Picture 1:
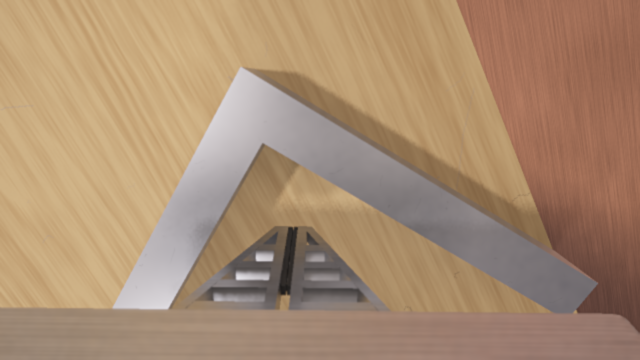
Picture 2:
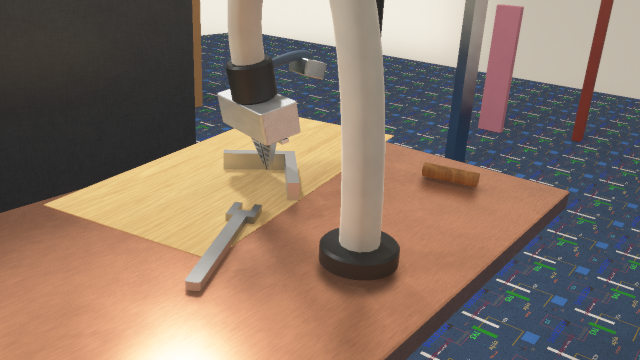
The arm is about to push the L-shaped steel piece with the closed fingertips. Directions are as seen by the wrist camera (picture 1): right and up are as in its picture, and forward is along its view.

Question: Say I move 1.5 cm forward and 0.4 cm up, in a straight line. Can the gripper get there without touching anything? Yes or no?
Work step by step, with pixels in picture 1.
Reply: Path of the gripper's tip: [293, 231] to [296, 216]
Height above the table: 1.1 cm to -0.5 cm
After 1.2 cm, a finger hits the table at [291, 225].
Answer: No
